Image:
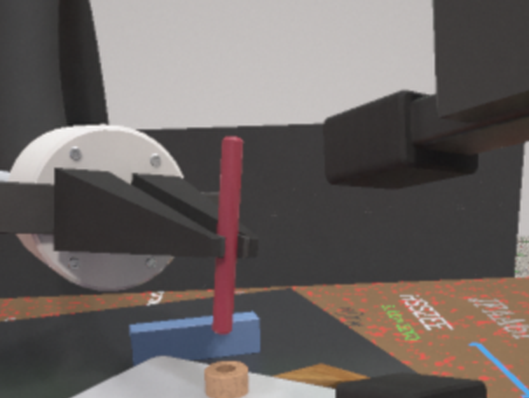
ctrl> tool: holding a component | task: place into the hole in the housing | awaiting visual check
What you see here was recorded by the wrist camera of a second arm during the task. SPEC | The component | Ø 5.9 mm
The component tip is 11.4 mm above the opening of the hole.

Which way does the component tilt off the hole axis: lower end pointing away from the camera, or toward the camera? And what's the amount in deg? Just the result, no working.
toward, 8°
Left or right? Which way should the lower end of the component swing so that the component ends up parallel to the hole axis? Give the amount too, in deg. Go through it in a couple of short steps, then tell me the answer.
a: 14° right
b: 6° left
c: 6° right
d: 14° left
Lower end at (222, 332)
50 mm back along its center line: (231, 158)
If it were straight, that would be at (211, 157)
The difference has a component of 20.0 px right
At about 3.63 px/mm, that's 20.0 / 3.63 = 5.5 mm
Its tail end leans asin(5.5 / 50) = 6° that way, so its lower end points left
Answer: c
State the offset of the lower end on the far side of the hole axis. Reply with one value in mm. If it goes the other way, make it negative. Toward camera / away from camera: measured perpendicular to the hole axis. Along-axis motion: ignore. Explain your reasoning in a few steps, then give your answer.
Lower end at (222, 332), hole at (226, 368)
Gap along the axis ≈ 11.4 mm
Pushed straight in, it lands at (224, 369)
Its miss has a component of 0.3 px toward the camera
Scale that way ≈ 1.24 px/mm
Offset = 0.3 / 1.24 = 0.2 mm
Answer: -0.2
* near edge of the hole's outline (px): (226, 372)
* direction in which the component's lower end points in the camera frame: [-0.07, 0.99, 0.14]
